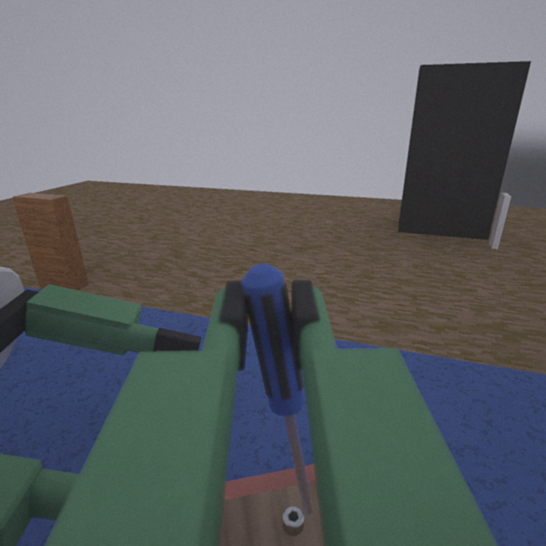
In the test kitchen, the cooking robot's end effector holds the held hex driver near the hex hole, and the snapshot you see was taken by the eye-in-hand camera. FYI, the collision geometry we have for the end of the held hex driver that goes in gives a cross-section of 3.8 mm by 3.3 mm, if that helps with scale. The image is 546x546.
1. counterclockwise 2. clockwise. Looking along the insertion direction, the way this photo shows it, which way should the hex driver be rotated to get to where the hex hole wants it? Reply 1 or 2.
1

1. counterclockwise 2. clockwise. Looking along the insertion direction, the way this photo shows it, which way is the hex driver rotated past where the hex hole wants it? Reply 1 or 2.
2

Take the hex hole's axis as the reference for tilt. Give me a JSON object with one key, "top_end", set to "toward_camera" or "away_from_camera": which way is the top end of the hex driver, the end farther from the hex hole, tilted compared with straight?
{"top_end": "toward_camera"}

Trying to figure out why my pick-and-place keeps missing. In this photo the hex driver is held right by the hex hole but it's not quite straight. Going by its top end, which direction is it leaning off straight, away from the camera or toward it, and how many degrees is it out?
Toward the camera, 3°

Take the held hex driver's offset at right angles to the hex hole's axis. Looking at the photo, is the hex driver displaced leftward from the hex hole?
No

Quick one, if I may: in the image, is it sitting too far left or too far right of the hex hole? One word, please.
right

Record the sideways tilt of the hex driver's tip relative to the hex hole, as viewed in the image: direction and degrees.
Right, 8°

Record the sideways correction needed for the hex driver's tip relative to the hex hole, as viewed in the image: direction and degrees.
Left, 8°

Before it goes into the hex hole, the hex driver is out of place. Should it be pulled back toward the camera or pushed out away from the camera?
Pulled back
